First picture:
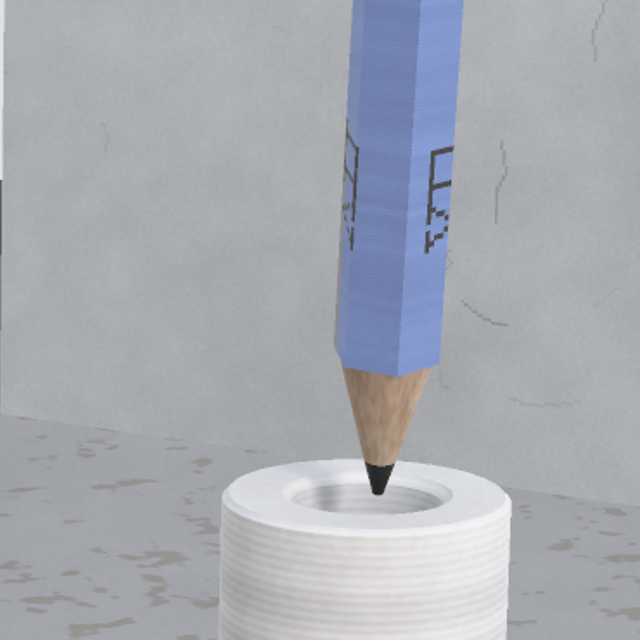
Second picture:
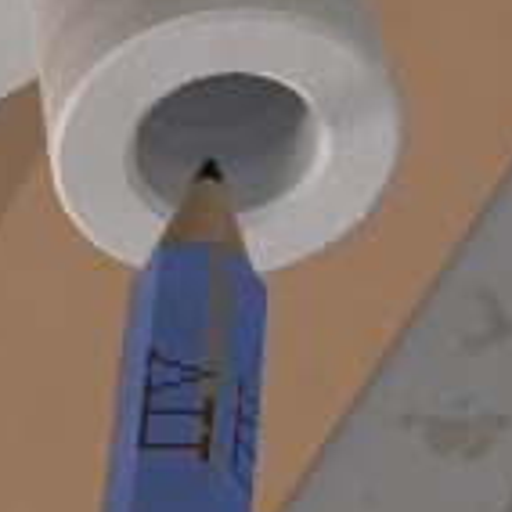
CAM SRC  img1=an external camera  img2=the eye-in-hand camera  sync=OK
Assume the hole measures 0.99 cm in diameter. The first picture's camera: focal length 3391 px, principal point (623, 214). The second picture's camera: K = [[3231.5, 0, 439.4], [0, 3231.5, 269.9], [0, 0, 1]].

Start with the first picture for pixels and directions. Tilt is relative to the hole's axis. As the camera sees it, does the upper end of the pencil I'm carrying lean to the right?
Yes

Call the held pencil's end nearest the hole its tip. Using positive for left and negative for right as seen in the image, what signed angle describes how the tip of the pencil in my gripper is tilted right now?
2°

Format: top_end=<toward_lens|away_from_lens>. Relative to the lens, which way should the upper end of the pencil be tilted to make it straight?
top_end=away_from_lens

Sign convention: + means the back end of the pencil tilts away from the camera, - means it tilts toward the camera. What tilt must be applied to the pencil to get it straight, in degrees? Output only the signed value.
+11

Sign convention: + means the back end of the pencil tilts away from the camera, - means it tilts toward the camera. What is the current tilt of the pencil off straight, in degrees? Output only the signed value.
-11

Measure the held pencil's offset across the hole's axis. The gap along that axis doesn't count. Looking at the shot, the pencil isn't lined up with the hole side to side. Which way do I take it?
Left

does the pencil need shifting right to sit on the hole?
no

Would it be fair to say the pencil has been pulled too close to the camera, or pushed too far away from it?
pulled
